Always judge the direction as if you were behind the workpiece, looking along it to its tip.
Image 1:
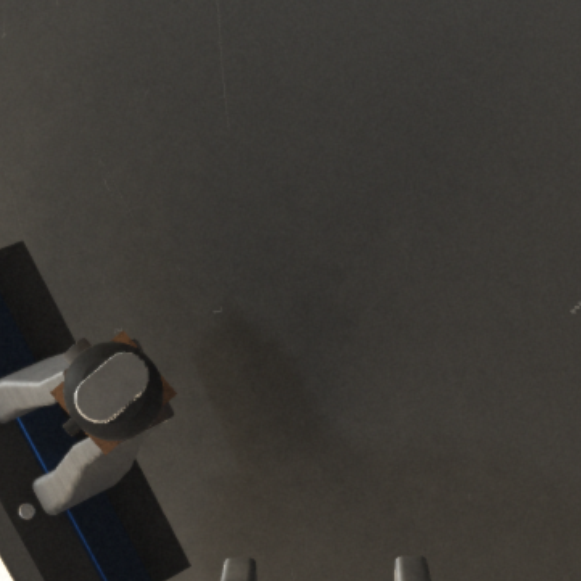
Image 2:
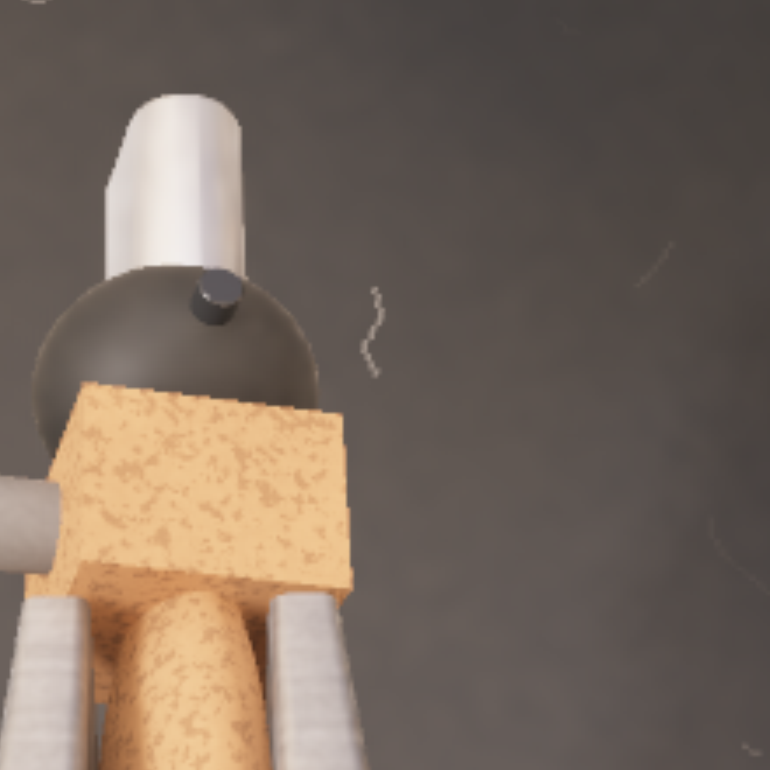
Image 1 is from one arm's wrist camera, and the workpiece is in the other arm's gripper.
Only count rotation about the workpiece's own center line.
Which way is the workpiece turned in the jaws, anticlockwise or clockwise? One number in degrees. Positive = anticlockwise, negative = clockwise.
-14
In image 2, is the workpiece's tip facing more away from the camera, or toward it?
away
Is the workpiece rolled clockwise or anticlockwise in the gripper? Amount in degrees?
14° clockwise
